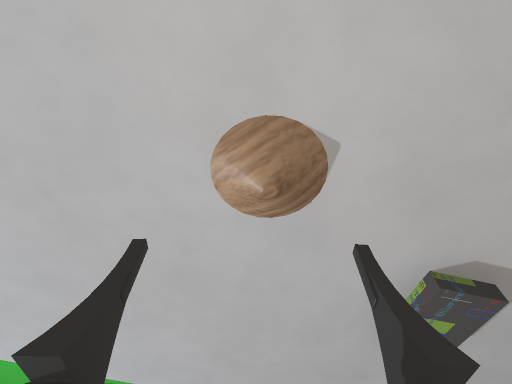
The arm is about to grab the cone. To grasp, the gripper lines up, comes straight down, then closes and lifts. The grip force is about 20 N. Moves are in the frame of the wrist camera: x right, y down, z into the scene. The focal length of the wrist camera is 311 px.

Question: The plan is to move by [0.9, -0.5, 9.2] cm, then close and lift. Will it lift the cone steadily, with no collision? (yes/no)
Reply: no

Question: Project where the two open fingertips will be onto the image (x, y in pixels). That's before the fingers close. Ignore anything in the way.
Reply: [209, 213] and [324, 216]
